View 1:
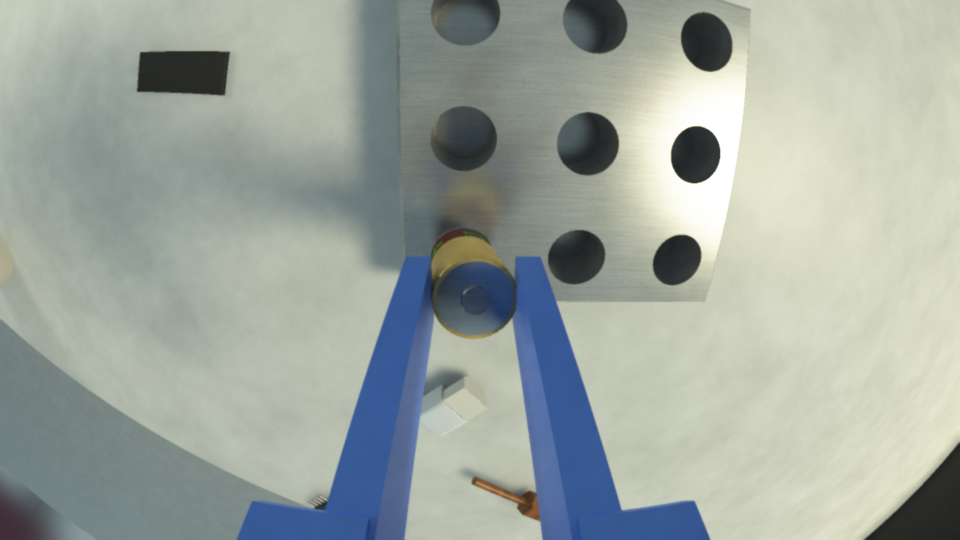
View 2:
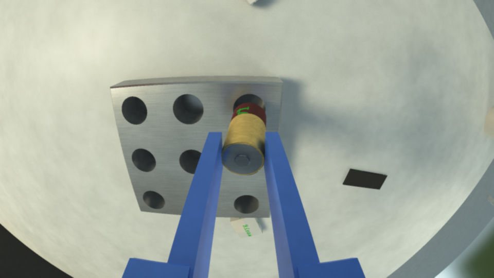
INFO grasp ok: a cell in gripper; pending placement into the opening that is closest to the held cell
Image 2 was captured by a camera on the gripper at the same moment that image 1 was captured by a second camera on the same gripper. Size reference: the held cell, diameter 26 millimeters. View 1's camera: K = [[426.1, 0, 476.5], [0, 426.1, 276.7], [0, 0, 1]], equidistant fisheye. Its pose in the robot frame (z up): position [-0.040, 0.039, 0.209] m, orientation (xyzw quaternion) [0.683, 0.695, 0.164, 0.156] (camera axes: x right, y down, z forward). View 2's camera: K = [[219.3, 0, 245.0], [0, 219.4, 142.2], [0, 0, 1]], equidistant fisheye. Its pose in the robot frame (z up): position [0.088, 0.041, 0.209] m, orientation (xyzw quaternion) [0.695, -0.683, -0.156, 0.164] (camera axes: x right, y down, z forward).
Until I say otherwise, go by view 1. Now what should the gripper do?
Swing the cell's tail end 5° left and 10° away from the camera, pivoting on its tip. Shift the cell 3 mm away from the camera. Then slide it straight in.

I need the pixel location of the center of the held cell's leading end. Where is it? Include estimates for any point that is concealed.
(462, 259)

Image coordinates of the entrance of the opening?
(462, 255)

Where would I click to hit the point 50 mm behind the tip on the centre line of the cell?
(475, 299)

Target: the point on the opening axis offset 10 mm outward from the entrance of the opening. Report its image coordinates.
(462, 265)

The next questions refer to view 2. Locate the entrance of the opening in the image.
(249, 109)

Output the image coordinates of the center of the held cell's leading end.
(249, 117)

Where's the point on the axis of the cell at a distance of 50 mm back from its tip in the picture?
(242, 159)

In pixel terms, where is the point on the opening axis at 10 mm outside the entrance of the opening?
(249, 113)

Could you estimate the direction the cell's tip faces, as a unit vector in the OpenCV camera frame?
[0.10, -0.59, 0.80]

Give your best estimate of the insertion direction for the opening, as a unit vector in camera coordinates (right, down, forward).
[-0.01, -0.44, 0.90]

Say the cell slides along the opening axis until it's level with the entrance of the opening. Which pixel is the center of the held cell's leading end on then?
(249, 113)

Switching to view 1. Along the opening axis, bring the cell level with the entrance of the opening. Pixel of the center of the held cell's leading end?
(462, 249)

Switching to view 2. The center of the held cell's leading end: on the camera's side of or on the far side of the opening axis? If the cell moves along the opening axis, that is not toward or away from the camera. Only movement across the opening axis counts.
far side

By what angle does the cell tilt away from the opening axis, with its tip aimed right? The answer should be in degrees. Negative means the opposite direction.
7

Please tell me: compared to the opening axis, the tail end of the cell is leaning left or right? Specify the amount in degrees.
left, 7°
